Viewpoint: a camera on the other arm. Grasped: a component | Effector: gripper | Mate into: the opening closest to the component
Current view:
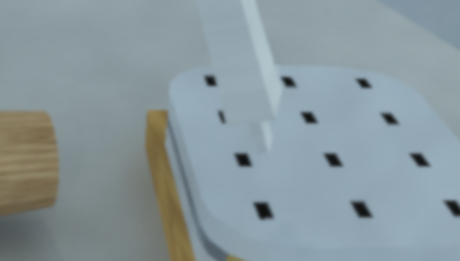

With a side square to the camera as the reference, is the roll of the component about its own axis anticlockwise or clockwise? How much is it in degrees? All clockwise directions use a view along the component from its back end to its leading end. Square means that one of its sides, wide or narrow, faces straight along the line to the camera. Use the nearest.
Unclear from this view: probably between 35 degrees clockwise and 6 degrees clockwise. I'd look again from closer, or from another side.
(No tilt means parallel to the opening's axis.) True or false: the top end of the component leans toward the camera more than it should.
True
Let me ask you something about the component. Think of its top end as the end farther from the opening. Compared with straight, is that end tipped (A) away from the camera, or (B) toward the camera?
B
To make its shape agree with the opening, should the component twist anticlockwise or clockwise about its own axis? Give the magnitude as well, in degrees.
Hard to tell from this view: probably between 7 degrees anticlockwise and 36 degrees anticlockwise. I'd look again from closer, or from another side.
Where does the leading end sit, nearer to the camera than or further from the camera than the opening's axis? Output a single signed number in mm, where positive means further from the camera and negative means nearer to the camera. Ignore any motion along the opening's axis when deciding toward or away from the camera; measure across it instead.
3.7
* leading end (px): (265, 146)
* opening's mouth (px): (263, 210)
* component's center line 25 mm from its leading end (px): (233, 28)
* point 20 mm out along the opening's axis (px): (274, 113)
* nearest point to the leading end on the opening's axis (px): (269, 155)
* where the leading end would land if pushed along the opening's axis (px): (259, 200)
